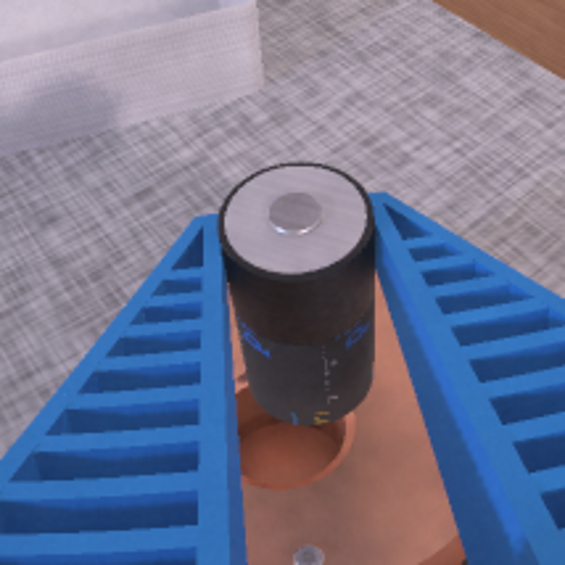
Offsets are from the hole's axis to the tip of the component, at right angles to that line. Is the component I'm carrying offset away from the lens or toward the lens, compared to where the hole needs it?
It's offset away from the lens.

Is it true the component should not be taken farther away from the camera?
Yes

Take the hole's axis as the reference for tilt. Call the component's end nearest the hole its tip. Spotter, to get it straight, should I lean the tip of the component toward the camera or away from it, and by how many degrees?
Toward the camera, 2°

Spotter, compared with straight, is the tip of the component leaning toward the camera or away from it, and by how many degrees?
Away from the camera, 2°

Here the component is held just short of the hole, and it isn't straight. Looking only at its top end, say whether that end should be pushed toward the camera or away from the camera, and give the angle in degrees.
Away from the camera, 2°

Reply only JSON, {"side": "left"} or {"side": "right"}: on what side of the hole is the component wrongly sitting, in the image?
{"side": "right"}
